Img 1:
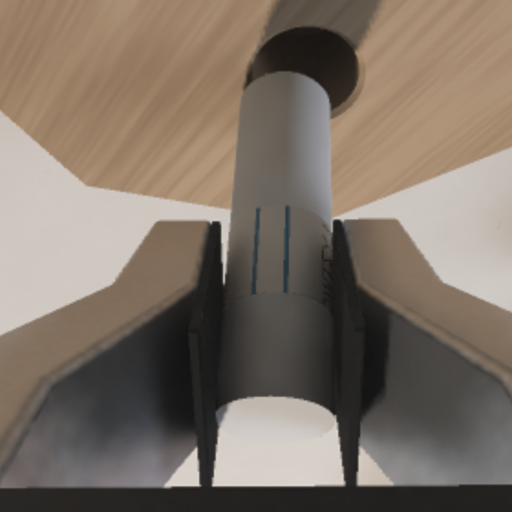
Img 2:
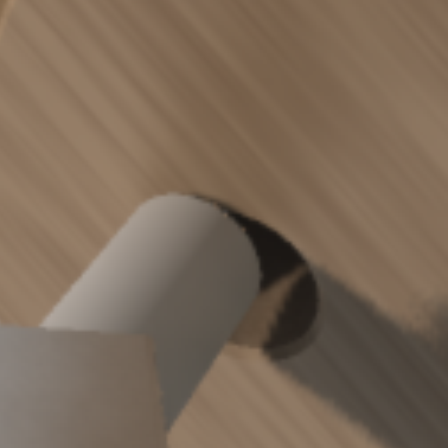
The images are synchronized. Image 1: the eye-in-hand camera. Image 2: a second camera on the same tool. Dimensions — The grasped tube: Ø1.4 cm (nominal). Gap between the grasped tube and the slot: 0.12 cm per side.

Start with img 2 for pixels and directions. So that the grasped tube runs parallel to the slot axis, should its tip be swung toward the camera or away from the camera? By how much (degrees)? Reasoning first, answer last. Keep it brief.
If it were straight, the grasped tube would be seen about 43° from end-on
It's seen about 43° from end-on
Its back end leans 43 - 43 = 0°
Final answer: 0°
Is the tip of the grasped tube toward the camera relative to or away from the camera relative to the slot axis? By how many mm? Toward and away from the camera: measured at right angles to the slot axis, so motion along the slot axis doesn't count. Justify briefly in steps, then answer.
Img 2: tip at (196, 251), slot at (233, 287)
Img 1: tip at (284, 103), slot at (305, 78)
Let g be the gap along the axis, d the offset away from img 2's camera, and s the offset to the right in img 2
s ≈ -4.7 mm
In img 2 it looks -1.2 mm out along the axis: 0.69 g + 0.72 d + 0.02 s = -1.2
In img 1 it looks -3.4 mm across the axis (right is positive): 0.96 d + 0.26 s = -3.4
Solving: g = 0.8 mm, d = -2.3 mm
Final answer: 2.3 mm toward
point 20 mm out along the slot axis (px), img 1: (310, 169)
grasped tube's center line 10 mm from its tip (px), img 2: (152, 311)
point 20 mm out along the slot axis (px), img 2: (160, 431)
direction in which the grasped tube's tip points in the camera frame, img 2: [0.50, -0.38, 0.78]
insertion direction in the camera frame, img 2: [0.44, -0.43, 0.79]
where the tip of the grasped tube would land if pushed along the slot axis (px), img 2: (198, 247)
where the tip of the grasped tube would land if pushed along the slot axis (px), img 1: (284, 100)
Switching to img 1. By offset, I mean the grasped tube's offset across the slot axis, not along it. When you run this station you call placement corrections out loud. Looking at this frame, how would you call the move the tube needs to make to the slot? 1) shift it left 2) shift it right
2
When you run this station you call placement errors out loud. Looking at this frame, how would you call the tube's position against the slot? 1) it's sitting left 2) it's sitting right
1
